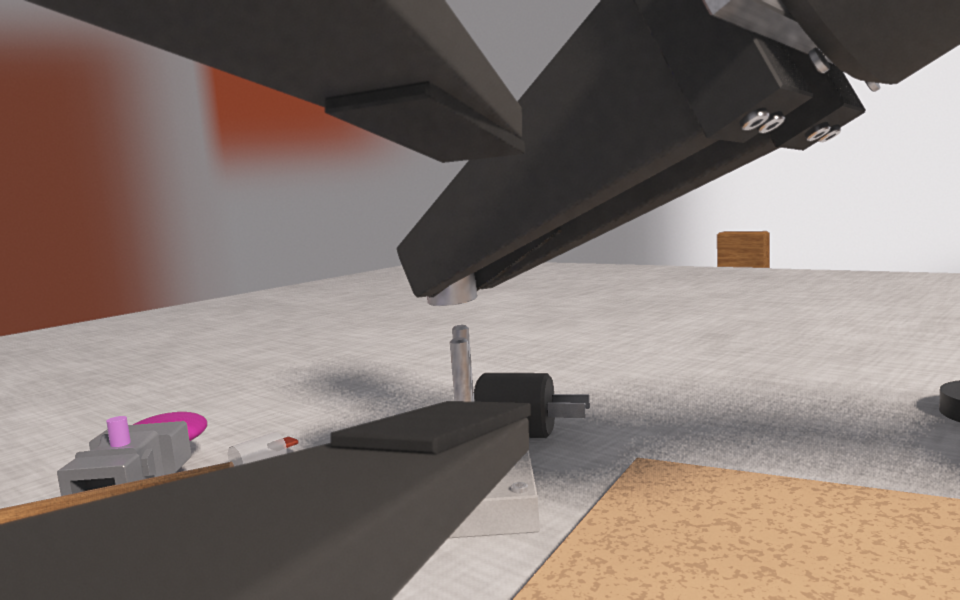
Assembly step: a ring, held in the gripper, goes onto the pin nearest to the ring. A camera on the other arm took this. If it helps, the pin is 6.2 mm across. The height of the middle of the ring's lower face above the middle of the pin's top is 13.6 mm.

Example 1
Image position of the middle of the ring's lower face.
(452, 300)

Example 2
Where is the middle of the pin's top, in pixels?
(458, 338)

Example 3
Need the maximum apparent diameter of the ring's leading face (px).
50

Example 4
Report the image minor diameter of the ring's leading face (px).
10

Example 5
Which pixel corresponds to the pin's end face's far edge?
(458, 337)

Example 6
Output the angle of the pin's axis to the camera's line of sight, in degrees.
78

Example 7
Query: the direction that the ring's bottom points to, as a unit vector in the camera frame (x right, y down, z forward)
[0.13, 0.97, 0.22]

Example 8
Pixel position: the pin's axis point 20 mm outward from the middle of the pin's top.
(453, 279)

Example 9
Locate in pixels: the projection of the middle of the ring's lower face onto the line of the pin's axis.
(455, 298)

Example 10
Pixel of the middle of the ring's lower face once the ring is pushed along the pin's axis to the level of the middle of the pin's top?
(455, 340)

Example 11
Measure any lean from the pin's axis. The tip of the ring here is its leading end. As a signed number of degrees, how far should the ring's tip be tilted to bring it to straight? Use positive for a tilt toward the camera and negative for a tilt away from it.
+3°

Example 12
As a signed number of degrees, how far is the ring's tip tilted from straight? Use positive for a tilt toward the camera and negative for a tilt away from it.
-3°

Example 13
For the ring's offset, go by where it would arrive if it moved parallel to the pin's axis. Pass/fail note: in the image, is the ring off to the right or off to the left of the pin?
Off to the left

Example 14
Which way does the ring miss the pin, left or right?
left

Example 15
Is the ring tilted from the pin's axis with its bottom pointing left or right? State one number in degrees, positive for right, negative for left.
3

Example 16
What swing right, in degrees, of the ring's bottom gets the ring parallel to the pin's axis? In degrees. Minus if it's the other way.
-3

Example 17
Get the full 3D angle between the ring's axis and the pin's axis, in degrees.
4
